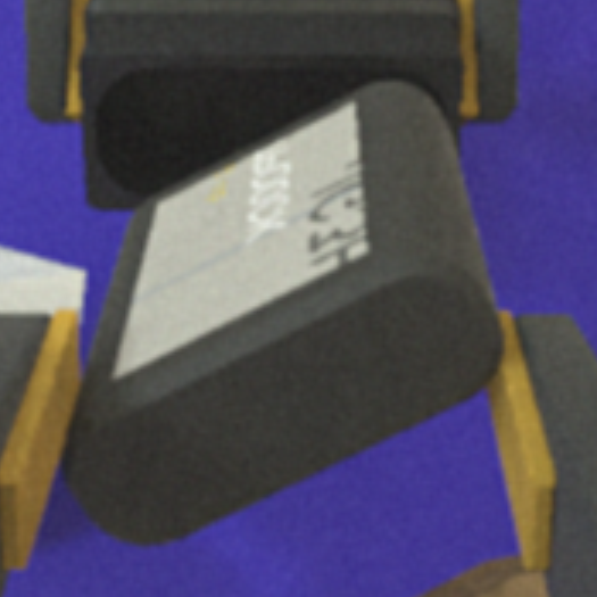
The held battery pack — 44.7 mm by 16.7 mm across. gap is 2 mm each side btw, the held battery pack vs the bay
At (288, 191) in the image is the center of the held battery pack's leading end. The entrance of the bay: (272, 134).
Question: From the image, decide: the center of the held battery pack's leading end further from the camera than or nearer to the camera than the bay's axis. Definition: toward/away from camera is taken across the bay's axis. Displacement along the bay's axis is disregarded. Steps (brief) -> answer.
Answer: Leading end at (288, 191), bay at (272, 134)
Gap along the axis ≈ 12.9 mm
Pushed straight in, it lands at (289, 141)
Its miss has a component of 6.1 px further from the camera
Scale that way ≈ 6.33 px/mm
Offset = 6.1 / 6.33 = 1.0 mm
So: further
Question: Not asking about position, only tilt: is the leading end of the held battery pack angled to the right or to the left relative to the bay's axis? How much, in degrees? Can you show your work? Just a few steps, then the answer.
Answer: Leading end at (288, 191)
30 mm back along its center line: (283, 309)
If it were straight, that would be at (287, 339)
The difference has a component of 4.6 px to the left
At about 9.23 px/mm, that's 4.6 / 9.23 = 0.5 mm
Its tail end leans asin(0.5 / 30) = 1° that way, so its leading end points to the right
So: 1° right
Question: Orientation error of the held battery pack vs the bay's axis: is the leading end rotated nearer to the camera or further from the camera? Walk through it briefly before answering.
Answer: If it were straight, the held battery pack would be seen about 32° from end-on
It's seen about 25° from end-on
Its tail end leans 32 - 25 = 7° nearer to the camera, so its leading end points further from the camera
So: further
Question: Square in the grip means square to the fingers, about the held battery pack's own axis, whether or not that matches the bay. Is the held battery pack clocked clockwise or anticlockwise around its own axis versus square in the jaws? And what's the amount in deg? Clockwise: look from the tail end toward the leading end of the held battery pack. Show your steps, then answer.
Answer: Across its leading end, its midline runs from (149, 262) to (431, 118)
Square in the fingers, that would run from (127, 190) to (449, 192)
So it's rolled about 29° anticlockwise
So: 29° anticlockwise
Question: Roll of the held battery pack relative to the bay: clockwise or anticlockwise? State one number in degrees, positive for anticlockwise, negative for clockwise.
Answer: 29
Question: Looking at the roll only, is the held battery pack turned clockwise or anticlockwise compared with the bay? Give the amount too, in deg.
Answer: 29° anticlockwise
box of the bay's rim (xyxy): [94, 67, 447, 199]
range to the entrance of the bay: 18.6 cm
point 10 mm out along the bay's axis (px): (271, 172)
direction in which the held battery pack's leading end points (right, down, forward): [-0.01, -0.25, 0.97]
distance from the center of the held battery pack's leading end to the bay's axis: 2.5 mm
